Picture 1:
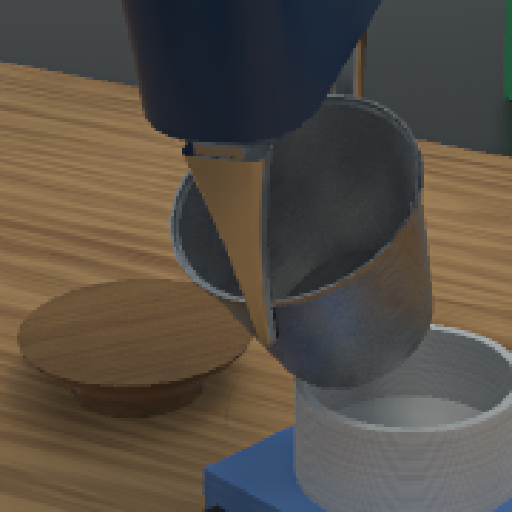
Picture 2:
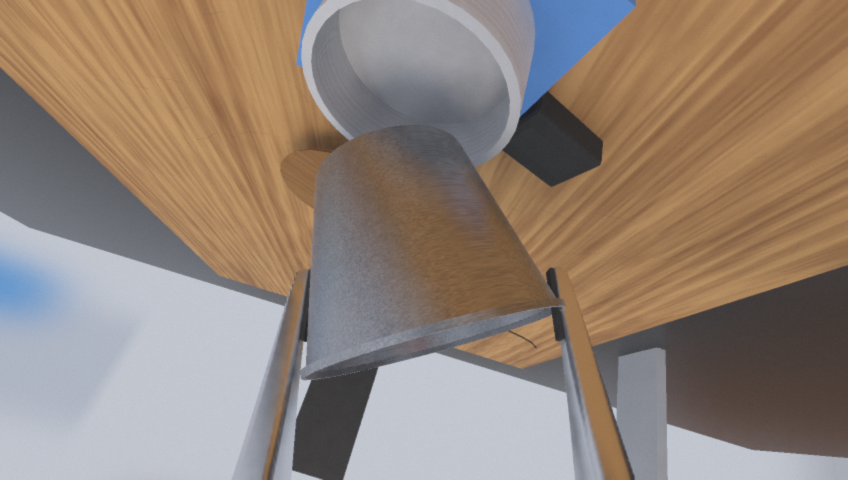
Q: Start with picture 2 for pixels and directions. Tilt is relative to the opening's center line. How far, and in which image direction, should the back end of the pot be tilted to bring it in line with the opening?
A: 31° to the left

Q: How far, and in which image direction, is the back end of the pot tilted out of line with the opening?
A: 31° to the right

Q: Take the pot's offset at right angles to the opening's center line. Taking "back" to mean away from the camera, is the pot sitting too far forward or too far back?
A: too far back
